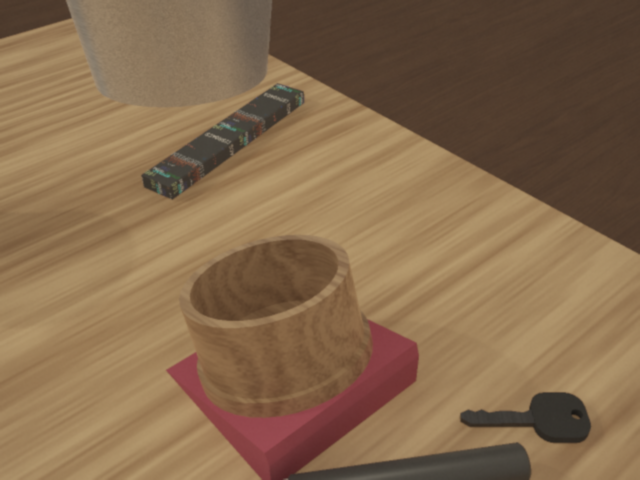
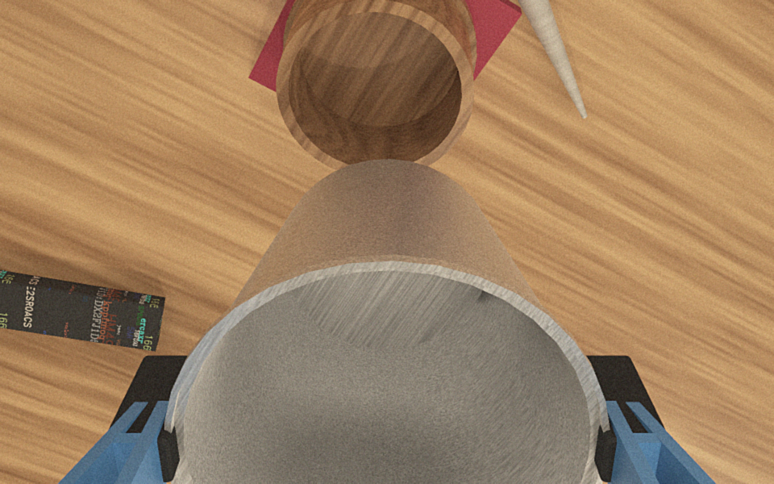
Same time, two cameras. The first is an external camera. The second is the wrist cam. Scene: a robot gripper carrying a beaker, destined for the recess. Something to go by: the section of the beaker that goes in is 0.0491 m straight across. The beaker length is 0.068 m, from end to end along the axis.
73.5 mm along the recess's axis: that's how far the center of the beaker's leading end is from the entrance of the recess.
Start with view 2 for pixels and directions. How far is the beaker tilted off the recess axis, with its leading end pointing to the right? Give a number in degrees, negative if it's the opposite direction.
-1

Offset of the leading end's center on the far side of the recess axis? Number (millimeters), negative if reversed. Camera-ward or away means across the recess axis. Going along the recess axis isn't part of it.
2.8

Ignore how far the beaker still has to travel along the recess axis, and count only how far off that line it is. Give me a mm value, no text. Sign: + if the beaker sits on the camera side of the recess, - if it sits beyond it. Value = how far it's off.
-2.8

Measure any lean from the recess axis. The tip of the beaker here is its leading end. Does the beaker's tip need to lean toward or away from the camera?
It needs to lean toward the camera.

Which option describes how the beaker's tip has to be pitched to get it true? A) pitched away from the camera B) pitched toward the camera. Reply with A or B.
B

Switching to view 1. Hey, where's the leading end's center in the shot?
(182, 73)

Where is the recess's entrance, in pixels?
(263, 276)

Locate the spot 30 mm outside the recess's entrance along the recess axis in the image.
(241, 197)

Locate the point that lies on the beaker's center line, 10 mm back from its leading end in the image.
(178, 39)

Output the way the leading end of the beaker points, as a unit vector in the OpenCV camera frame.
[0.02, 0.83, 0.55]

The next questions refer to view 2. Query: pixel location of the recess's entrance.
(374, 95)

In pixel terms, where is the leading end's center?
(387, 259)

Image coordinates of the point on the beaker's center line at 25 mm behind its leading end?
(387, 315)

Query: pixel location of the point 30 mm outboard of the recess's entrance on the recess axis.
(368, 147)

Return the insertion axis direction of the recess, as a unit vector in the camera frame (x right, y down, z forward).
[0.04, -0.62, 0.79]

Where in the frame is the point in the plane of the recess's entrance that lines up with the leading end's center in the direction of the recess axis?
(397, 106)

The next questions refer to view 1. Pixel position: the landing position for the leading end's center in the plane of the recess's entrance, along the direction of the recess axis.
(246, 287)

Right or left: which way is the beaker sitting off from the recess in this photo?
left
